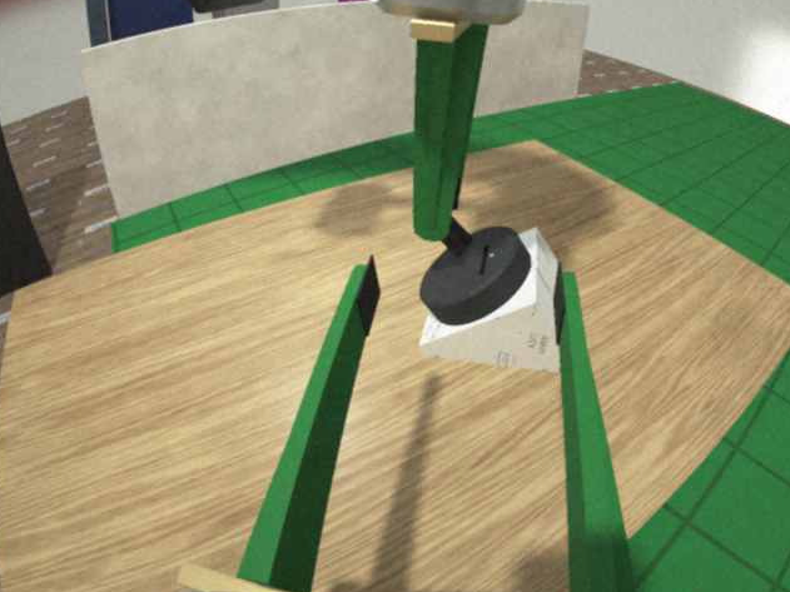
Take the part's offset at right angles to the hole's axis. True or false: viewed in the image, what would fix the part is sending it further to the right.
True
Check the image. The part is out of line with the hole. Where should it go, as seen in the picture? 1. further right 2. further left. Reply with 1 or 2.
1
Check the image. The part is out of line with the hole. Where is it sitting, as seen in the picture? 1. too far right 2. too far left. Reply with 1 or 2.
2
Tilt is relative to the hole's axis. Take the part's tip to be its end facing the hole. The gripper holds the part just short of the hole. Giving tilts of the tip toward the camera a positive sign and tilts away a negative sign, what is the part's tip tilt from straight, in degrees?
+20°
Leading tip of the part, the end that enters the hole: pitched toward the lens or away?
Toward the lens
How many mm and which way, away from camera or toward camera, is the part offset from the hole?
14.4 mm away from the camera.
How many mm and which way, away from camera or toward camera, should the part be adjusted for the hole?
14.4 mm toward the camera.
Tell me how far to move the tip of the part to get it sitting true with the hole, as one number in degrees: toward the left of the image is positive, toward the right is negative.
8°
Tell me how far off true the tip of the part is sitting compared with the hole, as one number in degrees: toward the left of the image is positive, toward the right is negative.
-8°
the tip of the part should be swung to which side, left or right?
left
